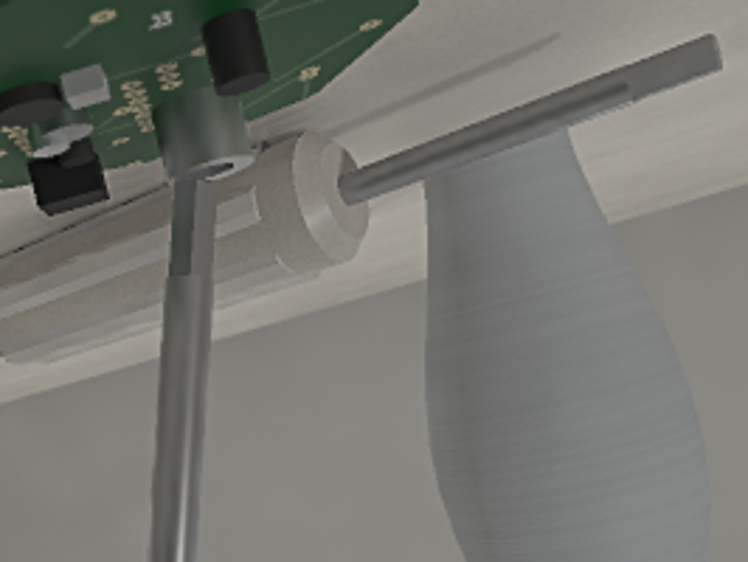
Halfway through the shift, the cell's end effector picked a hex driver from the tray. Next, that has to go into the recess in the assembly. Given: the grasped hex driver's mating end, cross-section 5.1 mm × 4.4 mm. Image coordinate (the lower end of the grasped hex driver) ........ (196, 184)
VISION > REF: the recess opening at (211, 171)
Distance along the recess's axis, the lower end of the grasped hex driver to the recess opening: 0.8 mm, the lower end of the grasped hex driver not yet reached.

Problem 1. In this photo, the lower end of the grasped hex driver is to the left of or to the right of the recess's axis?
Left
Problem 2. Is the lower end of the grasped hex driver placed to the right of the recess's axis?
No
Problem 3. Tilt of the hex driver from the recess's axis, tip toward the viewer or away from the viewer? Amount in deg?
Away, 8°
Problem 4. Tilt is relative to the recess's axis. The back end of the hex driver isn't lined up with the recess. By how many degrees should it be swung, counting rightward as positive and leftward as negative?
+17°
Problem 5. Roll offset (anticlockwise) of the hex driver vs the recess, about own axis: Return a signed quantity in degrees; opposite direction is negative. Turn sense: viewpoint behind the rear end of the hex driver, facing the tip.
-5
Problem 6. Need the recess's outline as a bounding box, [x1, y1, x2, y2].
[188, 162, 233, 180]
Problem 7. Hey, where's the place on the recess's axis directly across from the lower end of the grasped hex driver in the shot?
(213, 179)
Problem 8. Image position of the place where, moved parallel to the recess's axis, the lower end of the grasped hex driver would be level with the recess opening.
(194, 175)
